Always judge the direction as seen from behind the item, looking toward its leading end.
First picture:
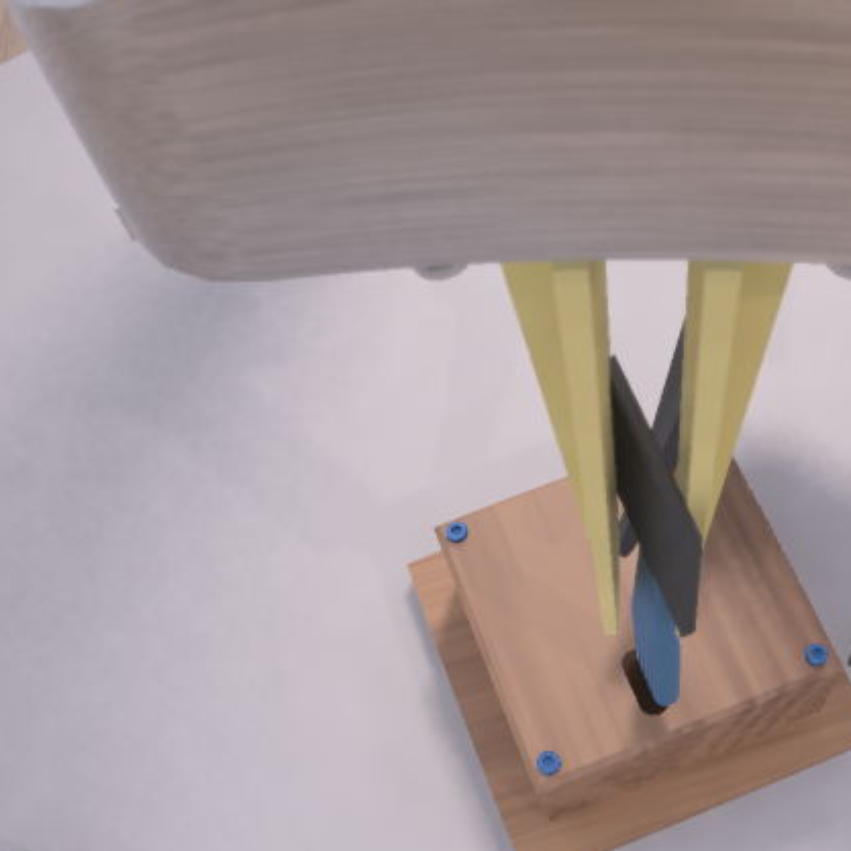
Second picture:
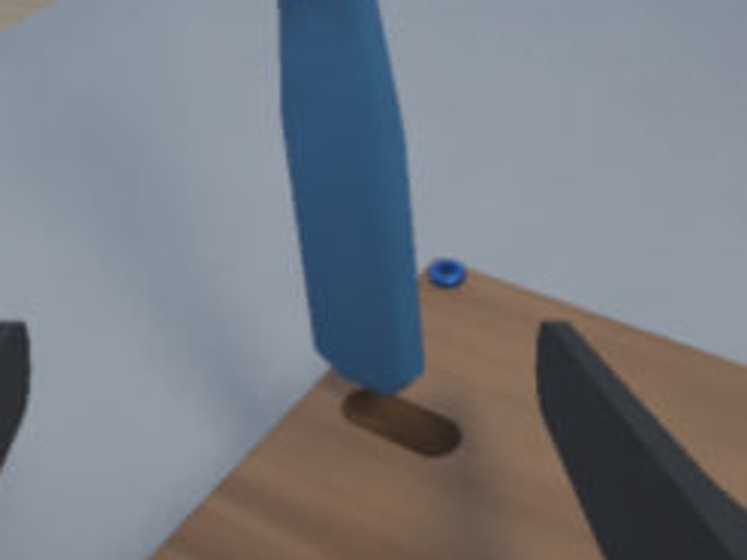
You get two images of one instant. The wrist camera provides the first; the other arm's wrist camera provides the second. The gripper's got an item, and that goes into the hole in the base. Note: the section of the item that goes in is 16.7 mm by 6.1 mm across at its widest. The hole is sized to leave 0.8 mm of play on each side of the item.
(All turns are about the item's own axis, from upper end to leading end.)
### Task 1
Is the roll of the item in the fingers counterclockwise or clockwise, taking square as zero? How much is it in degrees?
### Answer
22° counterclockwise
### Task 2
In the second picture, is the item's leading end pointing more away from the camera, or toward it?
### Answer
Away
